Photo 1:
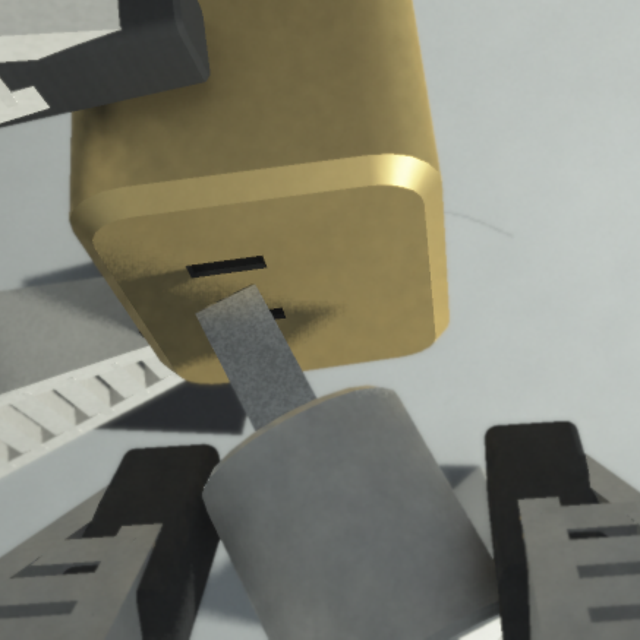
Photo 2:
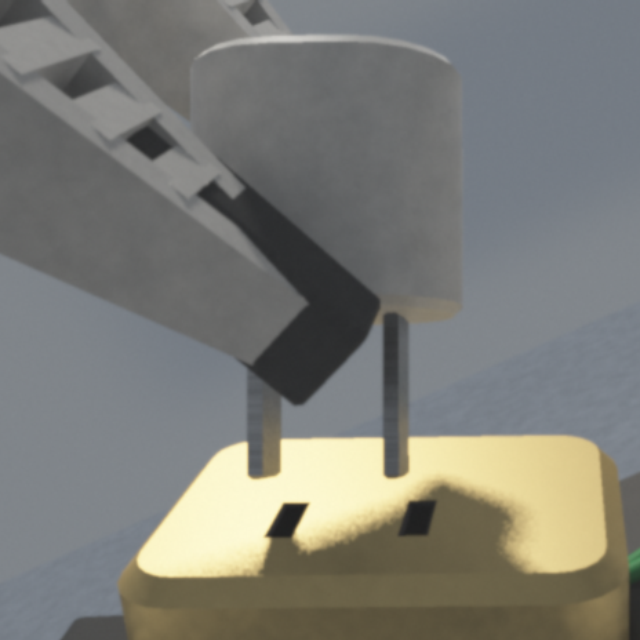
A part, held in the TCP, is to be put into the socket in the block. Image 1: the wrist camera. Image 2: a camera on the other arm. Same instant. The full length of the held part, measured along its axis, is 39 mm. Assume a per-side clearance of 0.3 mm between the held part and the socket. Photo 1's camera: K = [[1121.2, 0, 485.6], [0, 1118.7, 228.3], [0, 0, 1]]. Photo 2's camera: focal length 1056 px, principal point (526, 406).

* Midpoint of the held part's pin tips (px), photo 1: (237, 324)
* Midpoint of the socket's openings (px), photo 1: (238, 293)
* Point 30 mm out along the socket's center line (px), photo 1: (256, 582)
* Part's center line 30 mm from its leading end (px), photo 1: (374, 584)
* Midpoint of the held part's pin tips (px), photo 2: (330, 477)
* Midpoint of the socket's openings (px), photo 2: (352, 518)
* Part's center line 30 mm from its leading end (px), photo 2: (329, 164)
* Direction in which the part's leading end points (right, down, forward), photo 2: [0.00, 1.00, -0.02]
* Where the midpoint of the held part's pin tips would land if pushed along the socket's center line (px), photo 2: (334, 518)
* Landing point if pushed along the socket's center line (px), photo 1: (235, 286)
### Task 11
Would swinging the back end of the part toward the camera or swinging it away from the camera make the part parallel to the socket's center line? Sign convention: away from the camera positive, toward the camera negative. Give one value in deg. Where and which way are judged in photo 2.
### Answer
-20.8
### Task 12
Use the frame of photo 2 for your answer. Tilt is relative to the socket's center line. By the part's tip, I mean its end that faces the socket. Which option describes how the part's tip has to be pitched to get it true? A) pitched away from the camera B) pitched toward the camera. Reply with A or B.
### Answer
A
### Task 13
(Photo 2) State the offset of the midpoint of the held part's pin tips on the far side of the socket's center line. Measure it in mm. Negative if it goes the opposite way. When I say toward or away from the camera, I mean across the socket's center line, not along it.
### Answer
0.4
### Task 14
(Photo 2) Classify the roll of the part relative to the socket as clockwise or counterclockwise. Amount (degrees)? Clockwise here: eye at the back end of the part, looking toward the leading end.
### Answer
0.0 deg
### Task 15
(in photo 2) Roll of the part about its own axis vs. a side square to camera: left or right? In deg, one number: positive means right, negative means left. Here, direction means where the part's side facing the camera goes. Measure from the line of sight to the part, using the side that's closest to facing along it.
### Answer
-12.8
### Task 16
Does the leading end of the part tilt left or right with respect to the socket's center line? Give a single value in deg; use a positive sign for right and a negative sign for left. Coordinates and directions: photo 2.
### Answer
-5.6
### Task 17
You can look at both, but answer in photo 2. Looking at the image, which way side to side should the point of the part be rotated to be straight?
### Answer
Right
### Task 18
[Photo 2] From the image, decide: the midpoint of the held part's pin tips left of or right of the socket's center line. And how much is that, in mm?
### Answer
Left, 1.7 mm
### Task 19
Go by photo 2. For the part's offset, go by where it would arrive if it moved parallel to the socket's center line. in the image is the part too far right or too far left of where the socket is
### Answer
too far left
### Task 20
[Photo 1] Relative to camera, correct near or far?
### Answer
Far
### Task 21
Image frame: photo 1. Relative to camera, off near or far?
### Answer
Near
